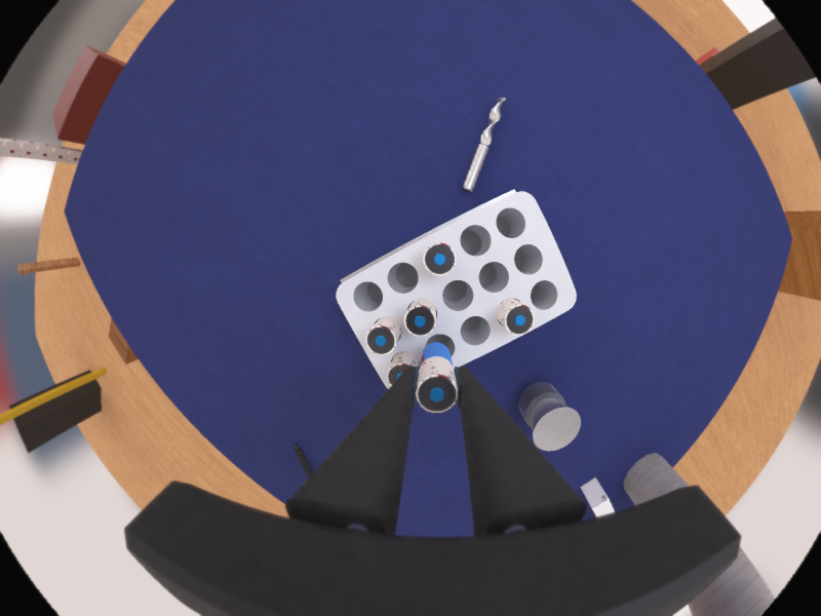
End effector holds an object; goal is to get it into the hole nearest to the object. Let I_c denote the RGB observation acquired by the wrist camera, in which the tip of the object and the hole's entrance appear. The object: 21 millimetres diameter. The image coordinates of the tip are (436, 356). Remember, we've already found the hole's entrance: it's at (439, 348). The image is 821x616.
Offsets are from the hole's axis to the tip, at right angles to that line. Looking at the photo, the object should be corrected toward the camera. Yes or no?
Yes
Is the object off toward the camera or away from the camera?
away from the camera
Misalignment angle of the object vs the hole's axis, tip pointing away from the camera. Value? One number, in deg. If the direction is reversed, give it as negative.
4
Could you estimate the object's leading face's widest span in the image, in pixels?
29 px
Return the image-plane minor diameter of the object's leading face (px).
28 px
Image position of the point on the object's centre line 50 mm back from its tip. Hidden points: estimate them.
(436, 380)
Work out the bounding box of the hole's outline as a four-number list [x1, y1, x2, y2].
[425, 333, 454, 362]
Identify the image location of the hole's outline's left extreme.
(425, 348)
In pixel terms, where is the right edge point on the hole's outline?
(454, 348)
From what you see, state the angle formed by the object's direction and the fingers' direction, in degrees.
5°
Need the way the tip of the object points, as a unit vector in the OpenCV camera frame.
[0.08, -0.11, 0.99]
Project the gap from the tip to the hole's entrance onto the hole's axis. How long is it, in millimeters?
Unclear from this far: probably 0 to 17 mm. A closer look would help.
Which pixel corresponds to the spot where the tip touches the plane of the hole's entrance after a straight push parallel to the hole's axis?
(436, 351)
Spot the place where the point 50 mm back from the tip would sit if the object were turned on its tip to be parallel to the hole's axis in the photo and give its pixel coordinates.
(435, 385)
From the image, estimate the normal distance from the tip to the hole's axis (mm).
4.1 mm
